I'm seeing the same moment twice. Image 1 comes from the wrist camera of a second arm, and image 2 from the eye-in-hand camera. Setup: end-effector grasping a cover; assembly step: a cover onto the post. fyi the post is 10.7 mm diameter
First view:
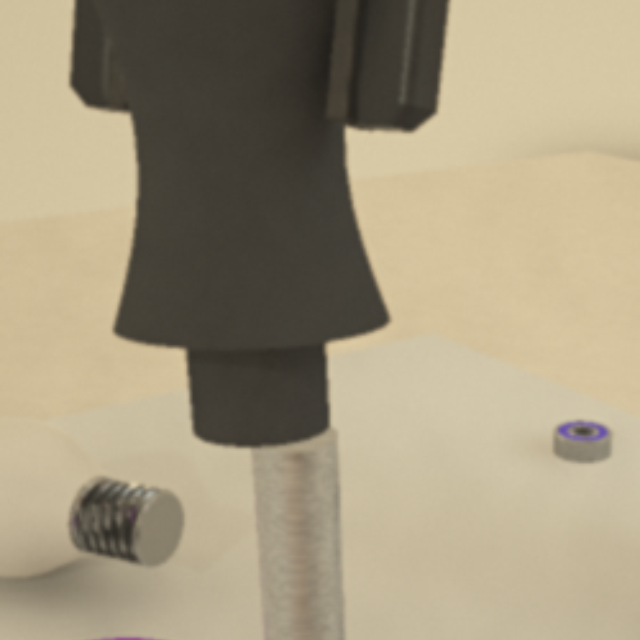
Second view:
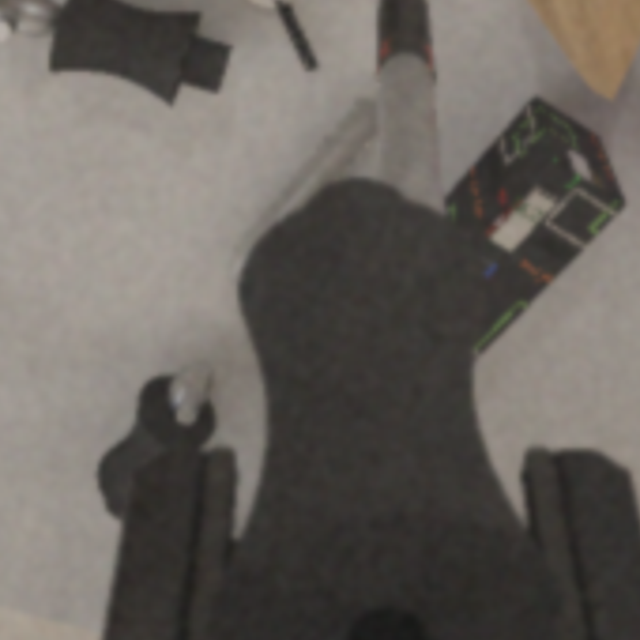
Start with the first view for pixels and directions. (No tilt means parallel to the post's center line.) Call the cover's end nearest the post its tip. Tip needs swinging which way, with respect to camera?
Away from the camera.
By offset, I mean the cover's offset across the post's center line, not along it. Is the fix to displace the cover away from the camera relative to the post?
Yes
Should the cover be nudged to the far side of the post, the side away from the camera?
Yes
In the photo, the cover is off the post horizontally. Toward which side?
The left side
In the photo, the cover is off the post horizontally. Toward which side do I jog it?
The right side
